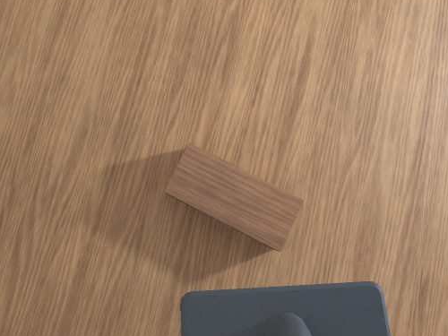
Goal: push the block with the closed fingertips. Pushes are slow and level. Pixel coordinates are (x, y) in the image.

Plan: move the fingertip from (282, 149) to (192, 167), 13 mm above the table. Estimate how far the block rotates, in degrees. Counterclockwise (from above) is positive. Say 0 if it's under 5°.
21
